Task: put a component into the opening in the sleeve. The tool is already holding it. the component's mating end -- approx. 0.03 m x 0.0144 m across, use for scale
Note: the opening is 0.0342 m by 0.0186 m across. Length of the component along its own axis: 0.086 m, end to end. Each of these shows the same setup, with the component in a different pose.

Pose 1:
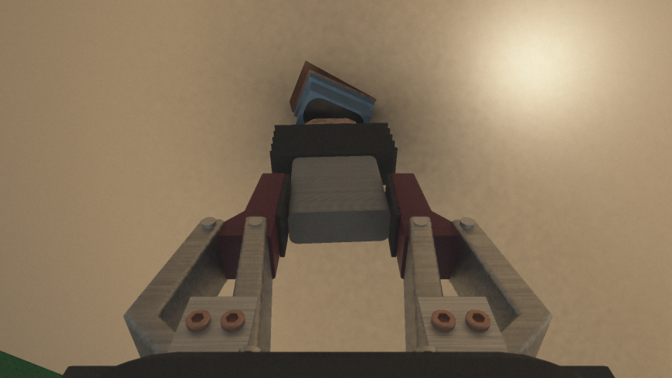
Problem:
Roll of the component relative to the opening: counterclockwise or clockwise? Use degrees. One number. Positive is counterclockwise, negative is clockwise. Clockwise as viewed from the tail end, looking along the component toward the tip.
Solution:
+24
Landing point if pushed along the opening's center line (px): (330, 125)

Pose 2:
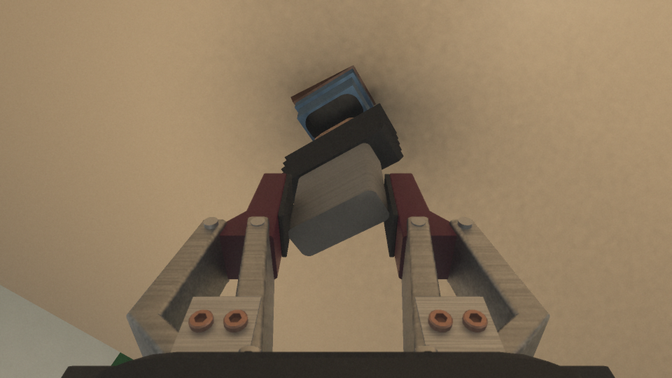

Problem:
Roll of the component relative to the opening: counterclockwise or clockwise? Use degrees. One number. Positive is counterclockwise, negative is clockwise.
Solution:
0
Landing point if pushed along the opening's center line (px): (339, 126)

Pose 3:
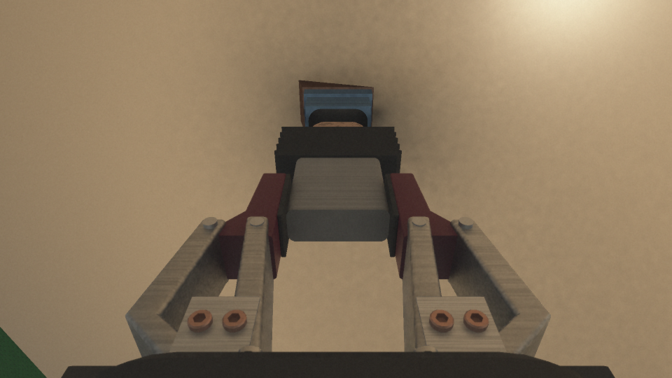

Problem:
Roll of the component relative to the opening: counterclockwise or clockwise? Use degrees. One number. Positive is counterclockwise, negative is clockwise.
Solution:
0
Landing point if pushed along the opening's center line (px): (338, 124)

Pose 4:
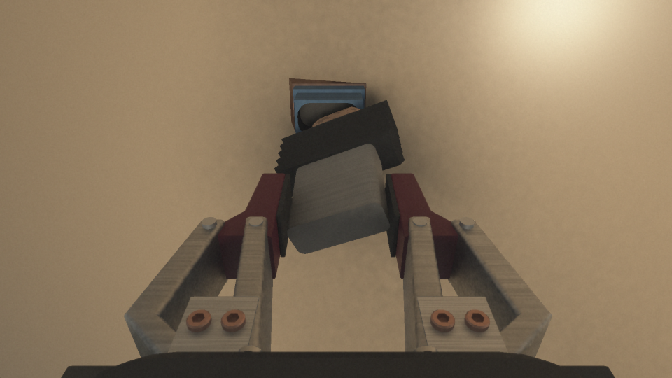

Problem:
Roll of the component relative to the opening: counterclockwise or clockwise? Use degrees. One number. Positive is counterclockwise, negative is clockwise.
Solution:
+22
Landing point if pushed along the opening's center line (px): (339, 120)

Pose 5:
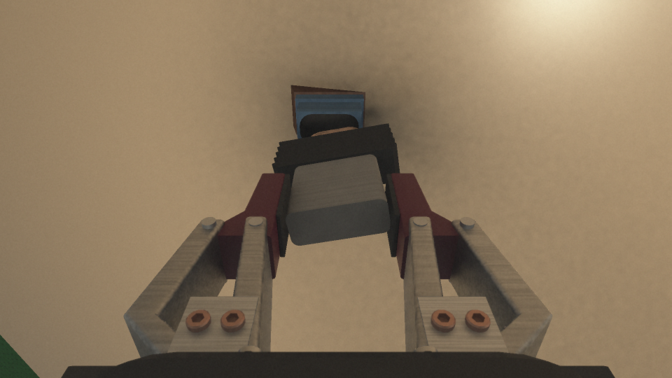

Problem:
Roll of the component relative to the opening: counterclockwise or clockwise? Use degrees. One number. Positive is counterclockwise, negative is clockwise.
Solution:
+10
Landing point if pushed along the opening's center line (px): (336, 132)

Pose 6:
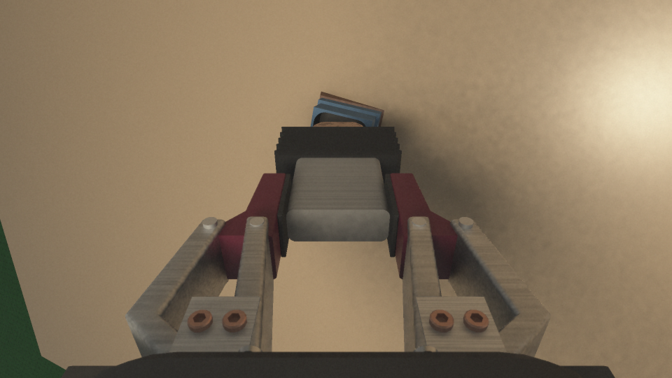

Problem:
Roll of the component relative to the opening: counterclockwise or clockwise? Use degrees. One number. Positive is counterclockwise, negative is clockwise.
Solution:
+10
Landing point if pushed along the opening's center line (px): (346, 124)

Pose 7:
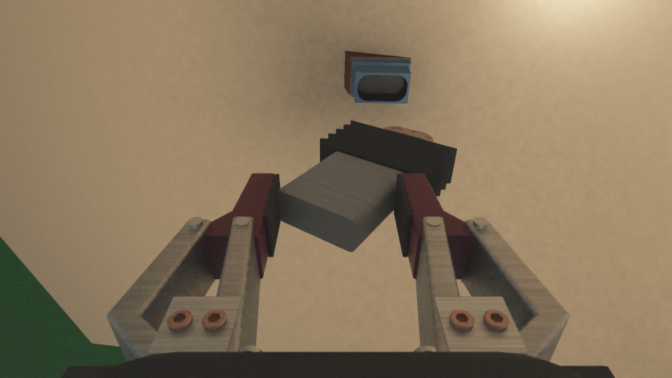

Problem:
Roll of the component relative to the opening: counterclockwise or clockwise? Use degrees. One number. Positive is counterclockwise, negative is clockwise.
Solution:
+1
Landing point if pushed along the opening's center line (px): (394, 88)

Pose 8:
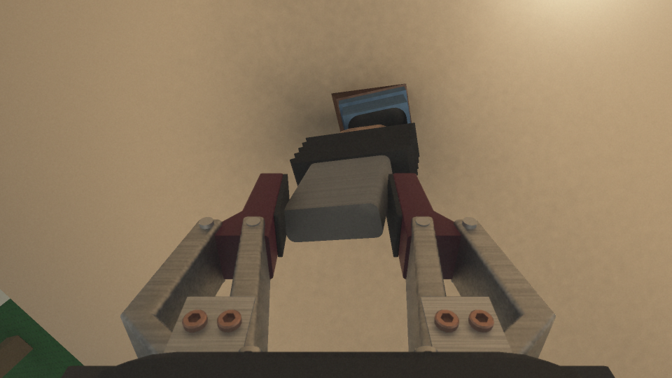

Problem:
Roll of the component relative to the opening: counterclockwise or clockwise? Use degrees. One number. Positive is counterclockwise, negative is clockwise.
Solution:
0
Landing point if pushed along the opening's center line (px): (364, 128)
